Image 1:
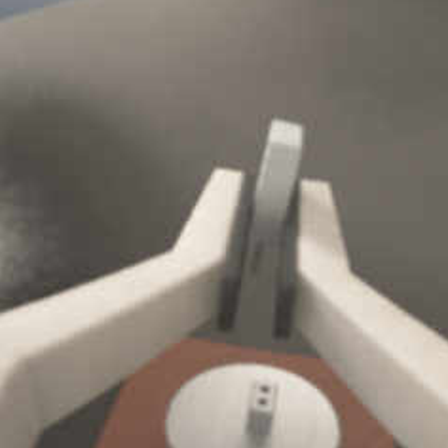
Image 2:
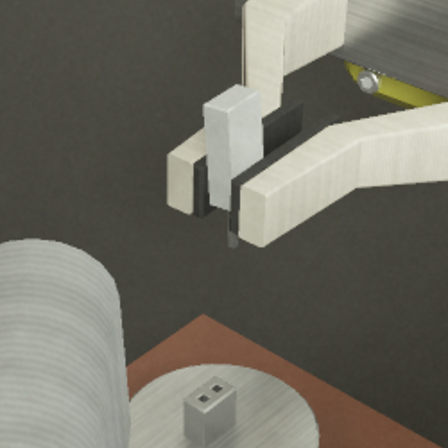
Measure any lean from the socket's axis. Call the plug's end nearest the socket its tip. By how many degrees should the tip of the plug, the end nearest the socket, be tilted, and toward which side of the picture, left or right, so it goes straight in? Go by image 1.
6° to the right

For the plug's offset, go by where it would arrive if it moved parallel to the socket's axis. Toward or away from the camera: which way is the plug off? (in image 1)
Toward the camera

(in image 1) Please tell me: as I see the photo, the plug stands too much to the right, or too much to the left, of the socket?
Too much to the left
